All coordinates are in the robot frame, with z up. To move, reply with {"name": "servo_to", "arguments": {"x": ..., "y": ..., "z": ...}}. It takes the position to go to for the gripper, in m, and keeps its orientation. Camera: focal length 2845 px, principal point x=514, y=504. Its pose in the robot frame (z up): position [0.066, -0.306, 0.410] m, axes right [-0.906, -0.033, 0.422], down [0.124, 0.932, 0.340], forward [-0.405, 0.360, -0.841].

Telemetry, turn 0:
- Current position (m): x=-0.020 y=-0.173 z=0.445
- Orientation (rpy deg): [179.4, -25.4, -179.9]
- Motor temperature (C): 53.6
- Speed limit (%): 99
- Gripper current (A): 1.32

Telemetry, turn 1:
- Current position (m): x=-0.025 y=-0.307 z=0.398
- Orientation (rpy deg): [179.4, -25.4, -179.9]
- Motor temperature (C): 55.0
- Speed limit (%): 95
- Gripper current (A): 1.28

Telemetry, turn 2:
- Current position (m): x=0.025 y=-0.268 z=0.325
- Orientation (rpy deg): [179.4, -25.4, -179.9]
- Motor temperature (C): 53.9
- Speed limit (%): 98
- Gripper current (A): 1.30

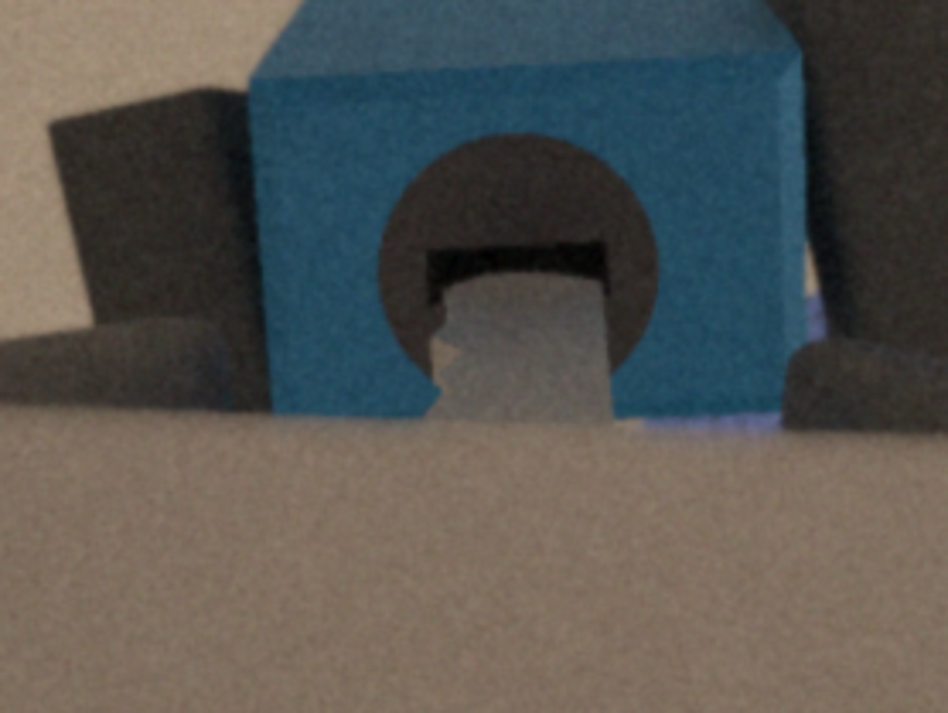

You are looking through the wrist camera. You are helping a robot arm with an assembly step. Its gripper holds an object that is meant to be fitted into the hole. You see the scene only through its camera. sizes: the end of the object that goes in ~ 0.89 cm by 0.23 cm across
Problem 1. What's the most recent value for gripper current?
1.30 A
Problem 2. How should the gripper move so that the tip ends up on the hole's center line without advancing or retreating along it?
{"name": "servo_to", "arguments": {"x": 0.025, "y": -0.268, "z": 0.325}}
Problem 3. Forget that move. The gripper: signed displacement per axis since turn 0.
x=0.045 y=-0.095 z=-0.120
